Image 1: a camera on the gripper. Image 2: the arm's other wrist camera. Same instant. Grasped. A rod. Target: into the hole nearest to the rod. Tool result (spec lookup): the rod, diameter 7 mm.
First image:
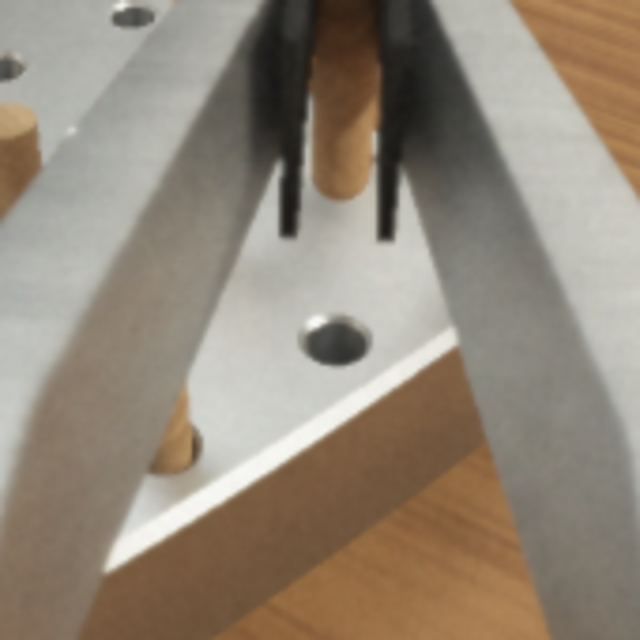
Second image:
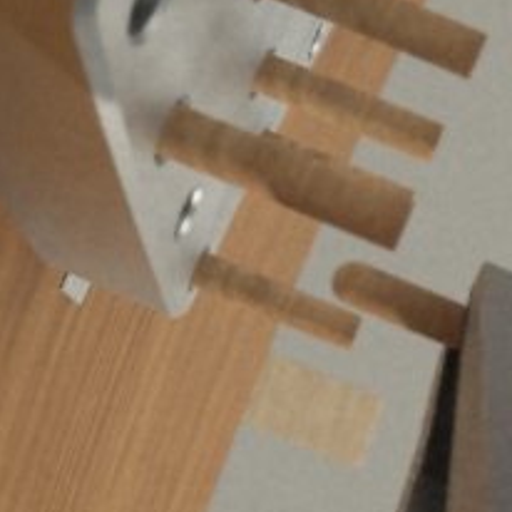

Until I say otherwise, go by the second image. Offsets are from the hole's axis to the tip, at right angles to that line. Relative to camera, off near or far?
Near

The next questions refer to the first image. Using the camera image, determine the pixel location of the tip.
(339, 194)

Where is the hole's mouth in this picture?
(335, 339)

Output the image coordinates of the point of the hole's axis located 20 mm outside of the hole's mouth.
(341, 223)

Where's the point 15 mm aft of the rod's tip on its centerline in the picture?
(344, 89)

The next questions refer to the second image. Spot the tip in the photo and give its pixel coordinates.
(333, 274)

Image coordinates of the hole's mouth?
(187, 212)

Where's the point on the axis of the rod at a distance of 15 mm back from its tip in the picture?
(422, 311)

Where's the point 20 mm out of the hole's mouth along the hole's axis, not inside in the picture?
(301, 260)

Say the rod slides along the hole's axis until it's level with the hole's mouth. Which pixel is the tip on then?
(185, 213)

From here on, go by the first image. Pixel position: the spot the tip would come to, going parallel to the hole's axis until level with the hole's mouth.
(331, 346)

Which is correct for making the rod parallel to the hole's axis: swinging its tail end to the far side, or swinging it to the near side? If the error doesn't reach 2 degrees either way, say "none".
none
